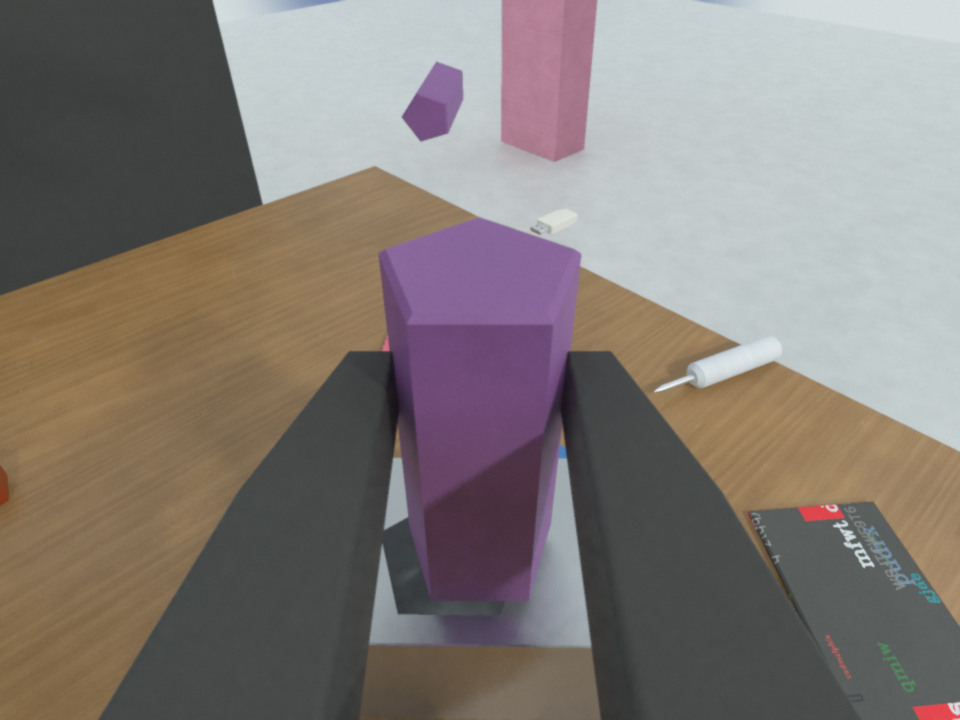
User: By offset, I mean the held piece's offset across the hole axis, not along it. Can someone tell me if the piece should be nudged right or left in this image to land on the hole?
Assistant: It should be nudged left.
